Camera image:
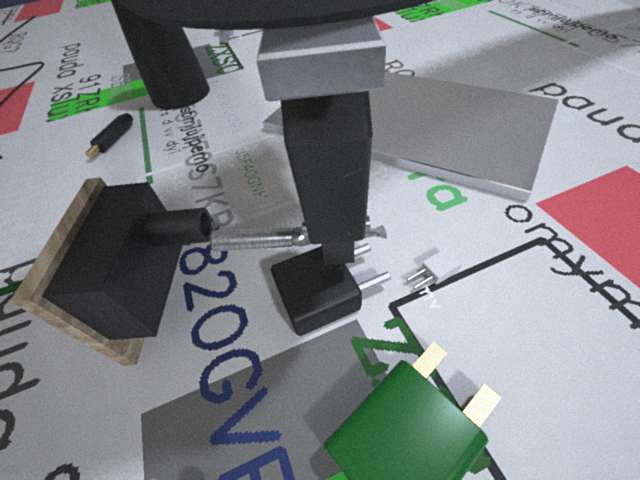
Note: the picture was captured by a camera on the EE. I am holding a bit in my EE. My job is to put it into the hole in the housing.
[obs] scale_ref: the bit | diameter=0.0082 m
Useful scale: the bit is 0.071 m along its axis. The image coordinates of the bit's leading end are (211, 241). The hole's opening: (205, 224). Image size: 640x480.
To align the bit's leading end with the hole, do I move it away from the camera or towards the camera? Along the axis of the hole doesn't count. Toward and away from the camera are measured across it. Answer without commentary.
away

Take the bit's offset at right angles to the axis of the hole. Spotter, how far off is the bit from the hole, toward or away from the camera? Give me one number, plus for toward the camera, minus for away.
+4.9 mm

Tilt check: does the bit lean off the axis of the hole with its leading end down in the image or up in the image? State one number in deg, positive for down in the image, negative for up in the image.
-3

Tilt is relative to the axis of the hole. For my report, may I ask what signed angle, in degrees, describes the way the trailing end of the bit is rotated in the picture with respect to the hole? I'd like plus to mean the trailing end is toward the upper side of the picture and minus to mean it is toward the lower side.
-3°

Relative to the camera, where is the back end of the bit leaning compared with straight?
Away from the camera

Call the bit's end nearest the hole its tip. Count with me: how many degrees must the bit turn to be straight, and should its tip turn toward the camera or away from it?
12 degrees, away from the camera.

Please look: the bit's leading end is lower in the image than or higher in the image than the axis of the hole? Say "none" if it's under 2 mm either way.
lower

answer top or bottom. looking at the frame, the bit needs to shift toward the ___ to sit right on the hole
top
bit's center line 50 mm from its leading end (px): (335, 234)
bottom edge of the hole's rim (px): (207, 236)
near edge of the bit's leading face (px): (209, 241)
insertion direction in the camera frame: [-0.99, 0.09, 0.05]
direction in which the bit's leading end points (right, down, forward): [-0.98, 0.06, -0.17]
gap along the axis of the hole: 3.4 mm
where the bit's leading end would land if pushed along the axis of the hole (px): (202, 241)
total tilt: 12°
